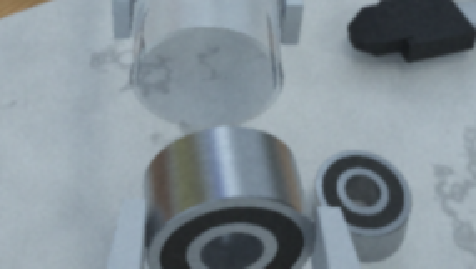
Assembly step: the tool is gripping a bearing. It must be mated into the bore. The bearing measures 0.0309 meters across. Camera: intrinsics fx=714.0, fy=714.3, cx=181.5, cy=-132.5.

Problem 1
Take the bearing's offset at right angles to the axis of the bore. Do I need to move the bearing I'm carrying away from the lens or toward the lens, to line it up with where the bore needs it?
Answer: I need to move it toward the lens.

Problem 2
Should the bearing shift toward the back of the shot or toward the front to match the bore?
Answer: Toward the front

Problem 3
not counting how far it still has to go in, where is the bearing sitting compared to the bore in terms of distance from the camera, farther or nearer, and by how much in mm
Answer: farther, 2.3 mm

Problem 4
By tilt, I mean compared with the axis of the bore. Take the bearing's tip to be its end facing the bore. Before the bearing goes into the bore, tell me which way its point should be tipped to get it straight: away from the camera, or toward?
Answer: Toward

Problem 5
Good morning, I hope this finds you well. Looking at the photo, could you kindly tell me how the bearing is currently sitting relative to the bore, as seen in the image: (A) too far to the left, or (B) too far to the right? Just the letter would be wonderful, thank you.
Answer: B

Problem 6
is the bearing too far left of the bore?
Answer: no

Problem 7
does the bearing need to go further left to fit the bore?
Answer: yes

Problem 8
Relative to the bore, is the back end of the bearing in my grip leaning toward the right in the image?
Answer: Yes
